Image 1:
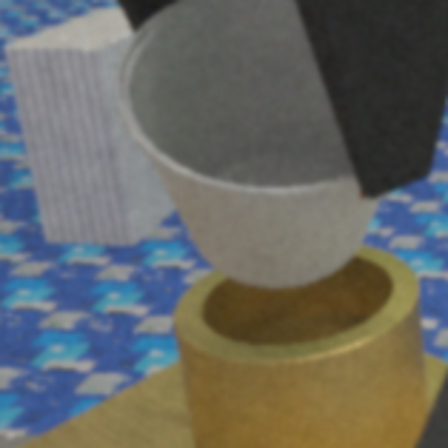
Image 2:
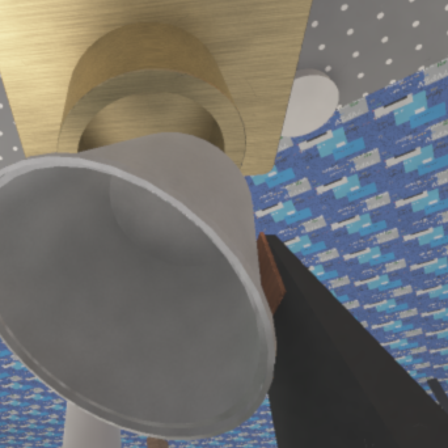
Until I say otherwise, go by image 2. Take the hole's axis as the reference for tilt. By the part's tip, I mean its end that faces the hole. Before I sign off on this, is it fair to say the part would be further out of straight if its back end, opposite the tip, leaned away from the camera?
No
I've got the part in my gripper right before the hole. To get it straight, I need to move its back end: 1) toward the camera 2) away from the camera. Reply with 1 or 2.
2
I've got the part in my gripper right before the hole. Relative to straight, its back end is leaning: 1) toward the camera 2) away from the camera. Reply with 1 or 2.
1
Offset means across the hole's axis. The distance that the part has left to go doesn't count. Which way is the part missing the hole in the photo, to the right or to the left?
It's missing it to the right.
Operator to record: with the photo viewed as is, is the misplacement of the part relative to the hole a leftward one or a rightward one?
Rightward
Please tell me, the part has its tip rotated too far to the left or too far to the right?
Too far to the right.
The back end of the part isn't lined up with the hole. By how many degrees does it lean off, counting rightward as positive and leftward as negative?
-22.9°
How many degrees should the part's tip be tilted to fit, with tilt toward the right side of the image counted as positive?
-22.9°
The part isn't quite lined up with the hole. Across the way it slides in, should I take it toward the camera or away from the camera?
toward
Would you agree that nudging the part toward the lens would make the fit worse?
No
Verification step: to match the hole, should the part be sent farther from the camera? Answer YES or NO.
NO
